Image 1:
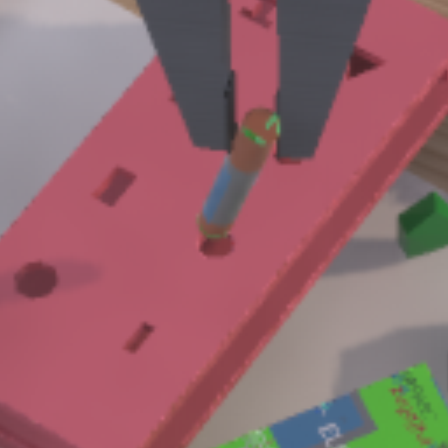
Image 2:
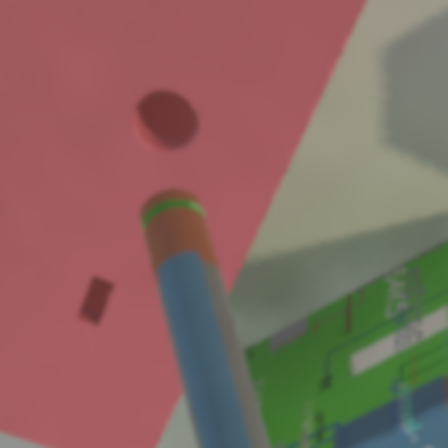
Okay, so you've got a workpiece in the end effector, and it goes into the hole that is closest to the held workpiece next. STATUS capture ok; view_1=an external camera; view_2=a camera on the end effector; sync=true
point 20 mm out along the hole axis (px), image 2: [148, 207]
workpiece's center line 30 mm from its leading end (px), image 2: [221, 403]
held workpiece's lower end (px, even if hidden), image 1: [213, 223]
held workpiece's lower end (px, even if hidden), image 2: [169, 209]
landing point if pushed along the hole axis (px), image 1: [219, 257]
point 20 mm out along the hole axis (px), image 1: [207, 194]
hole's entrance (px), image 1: [215, 242]
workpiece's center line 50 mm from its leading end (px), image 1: [245, 158]
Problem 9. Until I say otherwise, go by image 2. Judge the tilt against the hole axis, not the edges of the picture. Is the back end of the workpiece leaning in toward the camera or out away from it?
away
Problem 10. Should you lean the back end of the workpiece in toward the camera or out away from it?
toward
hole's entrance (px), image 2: [165, 122]
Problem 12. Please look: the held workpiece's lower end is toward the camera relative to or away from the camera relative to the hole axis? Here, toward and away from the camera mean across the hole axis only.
away
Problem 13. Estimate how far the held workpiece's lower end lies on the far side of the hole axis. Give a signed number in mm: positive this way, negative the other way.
3.3
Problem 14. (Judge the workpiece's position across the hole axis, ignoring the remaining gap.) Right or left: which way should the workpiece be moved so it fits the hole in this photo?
left
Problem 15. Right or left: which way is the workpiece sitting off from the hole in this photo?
right
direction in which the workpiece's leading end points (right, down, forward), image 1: [-0.29, 0.20, 0.94]
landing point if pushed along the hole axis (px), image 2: [180, 150]
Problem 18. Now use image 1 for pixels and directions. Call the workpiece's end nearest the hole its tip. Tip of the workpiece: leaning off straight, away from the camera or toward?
Away
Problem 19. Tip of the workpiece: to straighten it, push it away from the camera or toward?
Toward
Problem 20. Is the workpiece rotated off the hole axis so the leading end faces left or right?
left
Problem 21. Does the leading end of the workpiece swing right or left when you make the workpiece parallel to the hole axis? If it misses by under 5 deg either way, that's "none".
right
